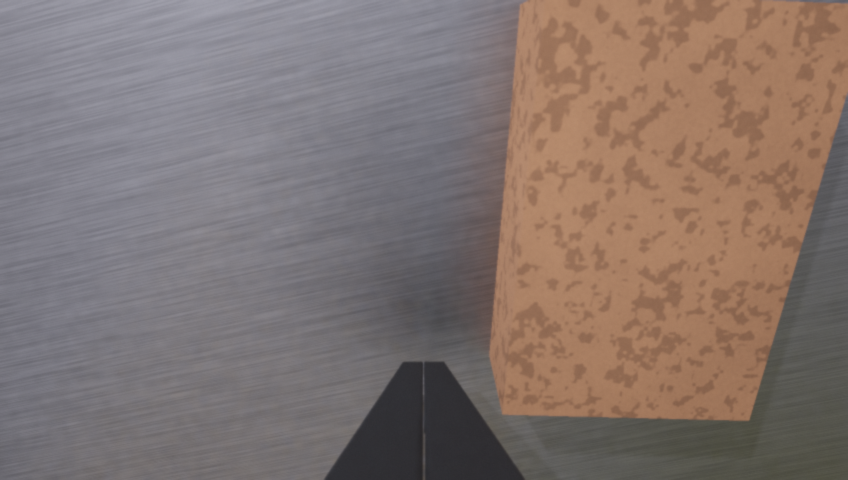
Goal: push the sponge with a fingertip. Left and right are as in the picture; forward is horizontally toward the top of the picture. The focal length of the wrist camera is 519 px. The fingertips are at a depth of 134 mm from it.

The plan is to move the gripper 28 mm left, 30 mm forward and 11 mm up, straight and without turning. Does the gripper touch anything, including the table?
No

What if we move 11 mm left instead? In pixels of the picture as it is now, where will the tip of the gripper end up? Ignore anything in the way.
[379, 387]

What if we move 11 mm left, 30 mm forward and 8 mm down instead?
[379, 269]

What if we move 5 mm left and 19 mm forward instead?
[403, 320]
